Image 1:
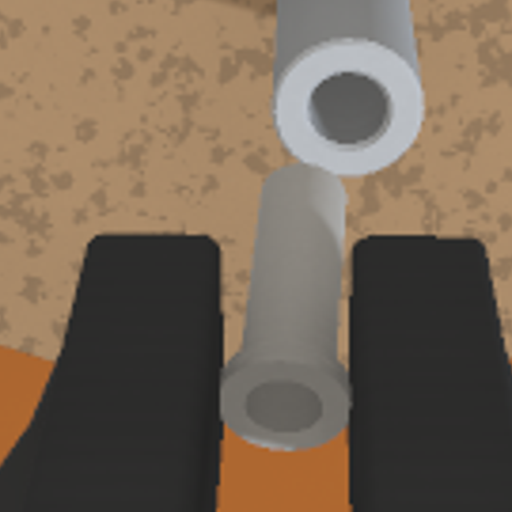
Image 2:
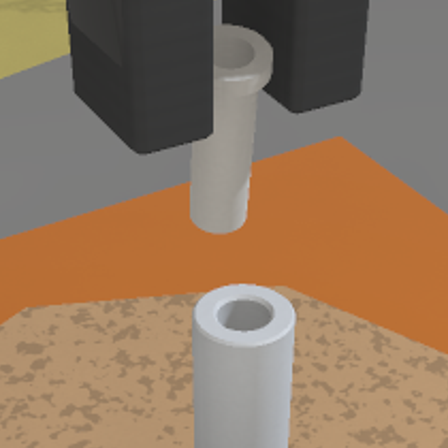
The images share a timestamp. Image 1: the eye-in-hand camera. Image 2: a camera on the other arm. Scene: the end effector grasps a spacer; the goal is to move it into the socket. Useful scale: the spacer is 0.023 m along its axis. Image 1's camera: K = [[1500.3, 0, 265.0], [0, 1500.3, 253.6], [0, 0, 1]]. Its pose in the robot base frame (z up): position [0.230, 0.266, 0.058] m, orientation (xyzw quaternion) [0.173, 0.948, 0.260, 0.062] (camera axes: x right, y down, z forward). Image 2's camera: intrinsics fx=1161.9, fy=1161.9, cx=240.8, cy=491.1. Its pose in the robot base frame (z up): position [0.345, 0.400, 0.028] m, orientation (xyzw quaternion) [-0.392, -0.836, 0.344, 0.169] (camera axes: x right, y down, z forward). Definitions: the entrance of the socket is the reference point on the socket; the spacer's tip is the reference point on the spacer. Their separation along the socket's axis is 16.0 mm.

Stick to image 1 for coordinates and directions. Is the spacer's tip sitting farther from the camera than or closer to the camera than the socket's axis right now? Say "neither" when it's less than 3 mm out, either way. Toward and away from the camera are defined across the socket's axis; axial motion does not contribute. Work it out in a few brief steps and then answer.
Image 1: leading end at (303, 196), socket at (347, 111)
Image 2: leading end at (217, 213), socket at (243, 312)
Let g be the gap along the axis, d the offset away from image 1's camera, and s the offset to the right in image 1
s ≈ -3.8 mm
In image 1 it looks 6.7 mm out along the axis: 0.43 g + 0.9 d + 0.03 s = 6.7
In image 2 it looks 11.8 mm out along the axis: 0.81 g - 0.5 d + 0.32 s = 11.8
Solving: g = 16.0 mm, d = -0.1 mm
=> neither
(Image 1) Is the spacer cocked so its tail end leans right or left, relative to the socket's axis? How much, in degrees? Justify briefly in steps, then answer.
Leading end at (303, 196)
20 mm back along its center line: (286, 380)
If it were straight, that would be at (302, 336)
The difference has a component of 17.2 px left
At about 14.3 px/mm, that's 17.2 / 14.3 = 1.2 mm
Its tail end leans asin(1.2 / 20) = 3° that way, so its leading end points right
=> 3° left
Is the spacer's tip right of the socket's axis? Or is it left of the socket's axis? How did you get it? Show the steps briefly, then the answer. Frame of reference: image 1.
Leading end at (303, 196), socket at (347, 111)
Gap along the axis ≈ 16.0 mm
Pushed straight in, it lands at (304, 110)
Its miss has a component of 43.0 px left
Scale that way ≈ 11.17 px/mm
Offset = 43.0 / 11.17 = 3.8 mm
=> Left
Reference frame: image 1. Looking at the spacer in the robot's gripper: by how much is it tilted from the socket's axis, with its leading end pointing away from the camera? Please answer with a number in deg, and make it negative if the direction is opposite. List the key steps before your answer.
If it were straight, the spacer would be seen about 29° from end-on
It's seen about 41° from end-on
Its tail end leans 41 - 29 = 12° farther from the camera, so its leading end points closer to the camera
=> -12
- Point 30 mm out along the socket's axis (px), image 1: (355, 290)
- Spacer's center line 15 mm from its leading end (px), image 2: (224, 111)
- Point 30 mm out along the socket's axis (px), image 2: (247, 96)
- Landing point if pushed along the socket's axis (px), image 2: (218, 320)
